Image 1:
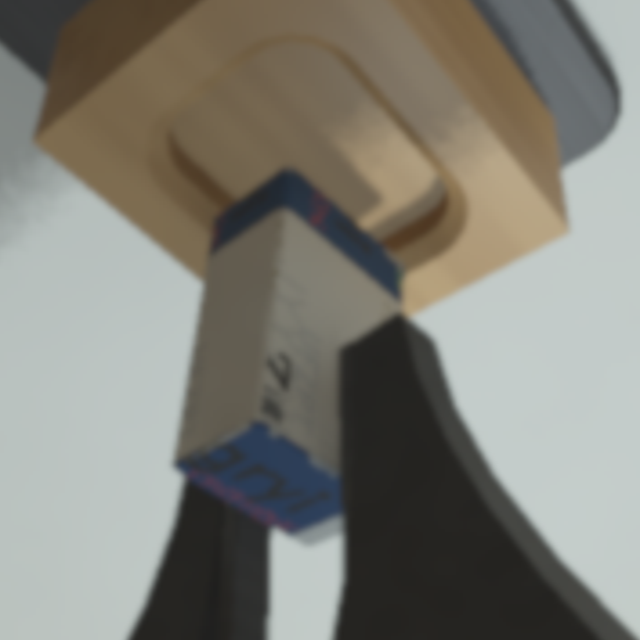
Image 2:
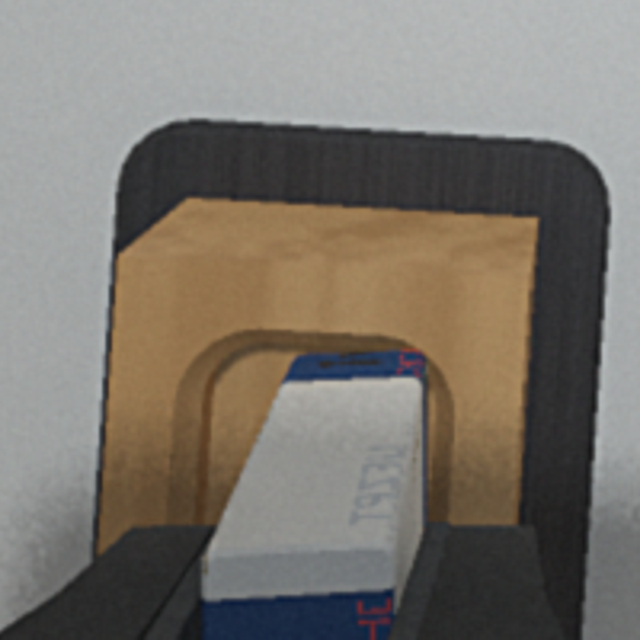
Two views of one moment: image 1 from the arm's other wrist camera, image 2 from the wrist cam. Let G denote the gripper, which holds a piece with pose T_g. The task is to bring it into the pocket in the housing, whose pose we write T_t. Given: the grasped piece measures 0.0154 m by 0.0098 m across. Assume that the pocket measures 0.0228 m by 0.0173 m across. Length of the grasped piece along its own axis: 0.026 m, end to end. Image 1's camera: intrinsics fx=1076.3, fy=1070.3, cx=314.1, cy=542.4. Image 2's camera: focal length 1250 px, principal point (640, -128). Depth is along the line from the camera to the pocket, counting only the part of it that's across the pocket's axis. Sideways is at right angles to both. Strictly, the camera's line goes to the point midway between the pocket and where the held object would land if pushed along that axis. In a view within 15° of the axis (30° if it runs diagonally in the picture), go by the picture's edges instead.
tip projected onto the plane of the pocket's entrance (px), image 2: (360, 453)
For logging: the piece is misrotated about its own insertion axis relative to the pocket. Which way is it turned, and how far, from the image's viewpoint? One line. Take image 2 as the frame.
counterclockwise 4 degrees
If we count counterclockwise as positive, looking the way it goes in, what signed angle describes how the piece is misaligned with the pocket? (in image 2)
4°
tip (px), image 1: (311, 242)
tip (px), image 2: (359, 456)
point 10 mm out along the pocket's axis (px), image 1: (307, 272)
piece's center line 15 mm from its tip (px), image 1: (297, 374)
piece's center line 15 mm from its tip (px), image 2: (330, 571)
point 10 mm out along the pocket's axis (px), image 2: (273, 587)
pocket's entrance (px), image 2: (308, 509)
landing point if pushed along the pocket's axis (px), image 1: (311, 239)
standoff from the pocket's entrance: 0.5 mm
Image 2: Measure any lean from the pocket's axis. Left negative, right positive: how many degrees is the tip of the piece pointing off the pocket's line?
-3°
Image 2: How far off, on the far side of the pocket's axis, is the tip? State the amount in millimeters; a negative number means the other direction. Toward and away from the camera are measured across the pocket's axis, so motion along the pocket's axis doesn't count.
-5.2
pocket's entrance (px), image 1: (310, 188)
